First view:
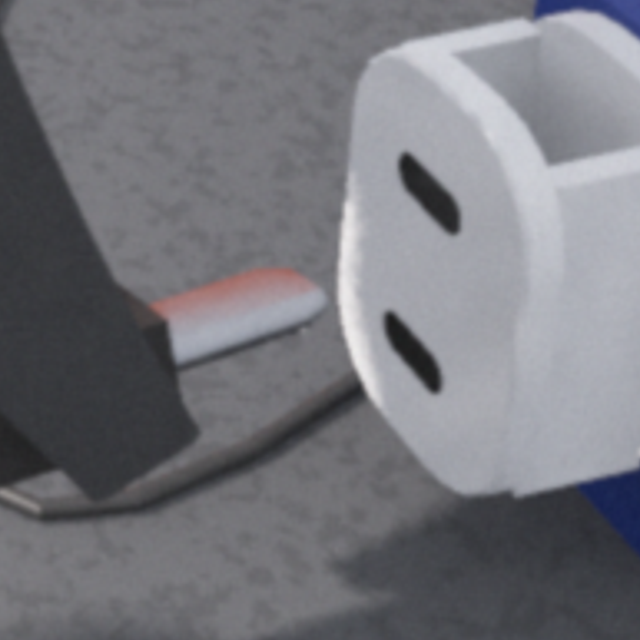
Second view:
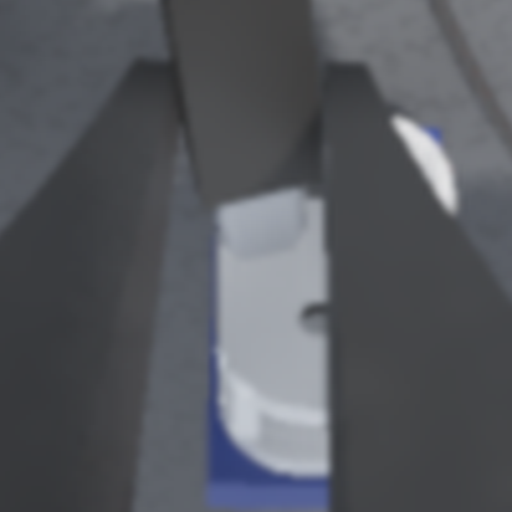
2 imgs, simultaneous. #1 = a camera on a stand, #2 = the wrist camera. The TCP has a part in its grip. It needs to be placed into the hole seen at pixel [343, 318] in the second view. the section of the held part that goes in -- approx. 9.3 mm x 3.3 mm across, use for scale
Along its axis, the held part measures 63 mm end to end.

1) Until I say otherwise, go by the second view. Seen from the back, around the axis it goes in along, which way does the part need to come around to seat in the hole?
Clockwise
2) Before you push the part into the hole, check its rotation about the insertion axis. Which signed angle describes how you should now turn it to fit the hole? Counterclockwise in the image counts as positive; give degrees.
-15°
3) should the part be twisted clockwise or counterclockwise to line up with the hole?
clockwise
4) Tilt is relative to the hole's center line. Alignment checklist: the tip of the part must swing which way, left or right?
left
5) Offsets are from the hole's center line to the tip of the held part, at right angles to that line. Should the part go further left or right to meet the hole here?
right
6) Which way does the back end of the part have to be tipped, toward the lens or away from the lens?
Toward the lens
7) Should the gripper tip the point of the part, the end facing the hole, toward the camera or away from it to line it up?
Away from it
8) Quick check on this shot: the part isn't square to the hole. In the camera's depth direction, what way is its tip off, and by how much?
Toward the camera, 3°
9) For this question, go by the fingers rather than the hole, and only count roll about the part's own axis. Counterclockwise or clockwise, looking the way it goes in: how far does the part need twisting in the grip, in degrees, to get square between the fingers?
clockwise, 15 degrees
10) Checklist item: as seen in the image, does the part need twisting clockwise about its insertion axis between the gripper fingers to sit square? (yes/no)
Yes
